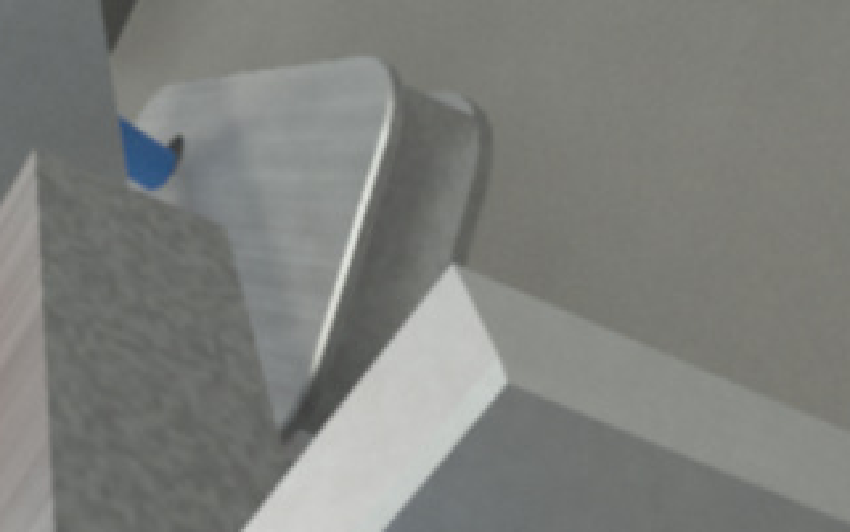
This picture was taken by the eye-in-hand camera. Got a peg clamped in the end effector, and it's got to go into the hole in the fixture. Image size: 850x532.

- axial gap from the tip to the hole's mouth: 1.7 mm
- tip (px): (161, 171)
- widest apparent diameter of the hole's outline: 50 px
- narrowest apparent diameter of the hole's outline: 18 px
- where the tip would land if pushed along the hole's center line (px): (172, 176)
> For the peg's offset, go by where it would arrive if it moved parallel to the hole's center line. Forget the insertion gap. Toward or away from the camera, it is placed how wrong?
Too much toward the camera
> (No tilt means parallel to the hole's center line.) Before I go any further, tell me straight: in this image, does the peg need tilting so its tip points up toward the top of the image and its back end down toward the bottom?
Yes
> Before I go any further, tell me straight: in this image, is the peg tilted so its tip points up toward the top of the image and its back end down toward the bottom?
No
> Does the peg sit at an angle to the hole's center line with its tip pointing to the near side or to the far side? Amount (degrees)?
10° to the far side
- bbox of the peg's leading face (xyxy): [147, 154, 175, 189]
